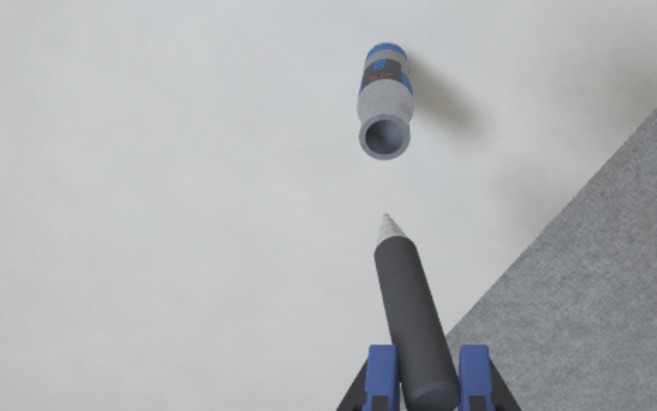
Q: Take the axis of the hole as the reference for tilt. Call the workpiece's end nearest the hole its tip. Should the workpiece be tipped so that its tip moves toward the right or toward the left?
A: Its tip should move toward the right.
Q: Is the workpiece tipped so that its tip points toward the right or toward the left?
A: Its tip points toward the left.
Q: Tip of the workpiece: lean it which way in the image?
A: Right
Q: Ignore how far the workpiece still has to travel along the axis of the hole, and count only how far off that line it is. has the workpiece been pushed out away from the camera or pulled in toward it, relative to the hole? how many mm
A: pushed out away from the camera, 9.6 mm
